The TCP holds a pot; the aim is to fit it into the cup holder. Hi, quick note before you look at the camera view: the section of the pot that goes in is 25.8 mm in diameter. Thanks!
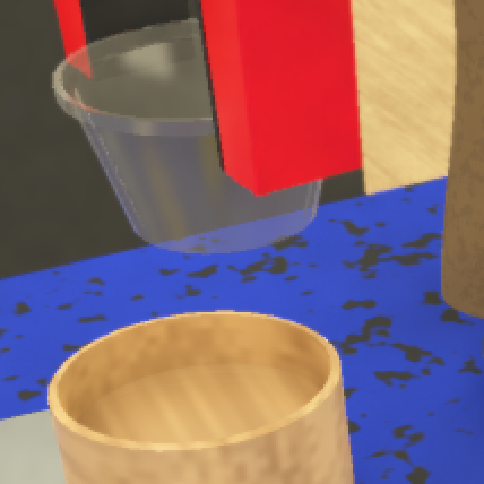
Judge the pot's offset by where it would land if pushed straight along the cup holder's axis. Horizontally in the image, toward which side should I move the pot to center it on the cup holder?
The left.
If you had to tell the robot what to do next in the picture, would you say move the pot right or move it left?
I'd say move it left.
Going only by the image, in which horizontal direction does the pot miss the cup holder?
Rightward
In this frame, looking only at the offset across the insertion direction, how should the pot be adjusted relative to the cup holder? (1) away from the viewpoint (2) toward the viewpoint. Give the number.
2
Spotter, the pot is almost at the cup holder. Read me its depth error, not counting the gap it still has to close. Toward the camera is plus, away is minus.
-2.2 mm
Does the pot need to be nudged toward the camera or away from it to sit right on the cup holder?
Toward it
